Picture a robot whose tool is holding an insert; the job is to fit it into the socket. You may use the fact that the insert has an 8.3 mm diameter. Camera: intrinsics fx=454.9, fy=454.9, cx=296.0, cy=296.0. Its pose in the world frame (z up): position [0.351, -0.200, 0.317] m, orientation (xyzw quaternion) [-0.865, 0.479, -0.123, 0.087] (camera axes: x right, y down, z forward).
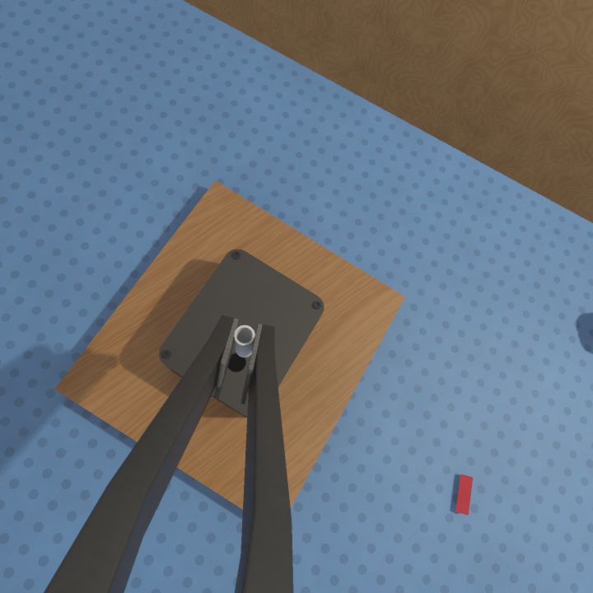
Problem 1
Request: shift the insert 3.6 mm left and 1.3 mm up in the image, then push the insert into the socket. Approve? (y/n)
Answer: Yes. It's already straight, so go ahead.

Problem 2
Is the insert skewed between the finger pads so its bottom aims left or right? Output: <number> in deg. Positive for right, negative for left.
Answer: 1

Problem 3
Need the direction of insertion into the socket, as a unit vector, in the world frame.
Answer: [0.00, 0.00, -1.00]

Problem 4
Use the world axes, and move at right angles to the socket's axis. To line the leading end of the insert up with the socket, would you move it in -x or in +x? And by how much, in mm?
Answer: -x, 0.7 mm

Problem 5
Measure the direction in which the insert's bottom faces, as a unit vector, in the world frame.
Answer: [0.00, -0.02, -1.00]

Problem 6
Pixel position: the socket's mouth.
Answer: (236, 362)

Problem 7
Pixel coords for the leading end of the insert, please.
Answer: (244, 348)

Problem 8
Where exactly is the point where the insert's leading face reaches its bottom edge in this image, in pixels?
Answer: (244, 357)

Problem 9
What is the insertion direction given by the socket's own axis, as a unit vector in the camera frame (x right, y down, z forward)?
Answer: [-0.13, 0.27, 0.95]

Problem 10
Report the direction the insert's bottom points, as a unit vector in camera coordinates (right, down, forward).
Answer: [-0.11, 0.28, 0.95]

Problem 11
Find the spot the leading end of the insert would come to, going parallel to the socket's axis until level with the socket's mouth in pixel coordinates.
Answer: (242, 364)
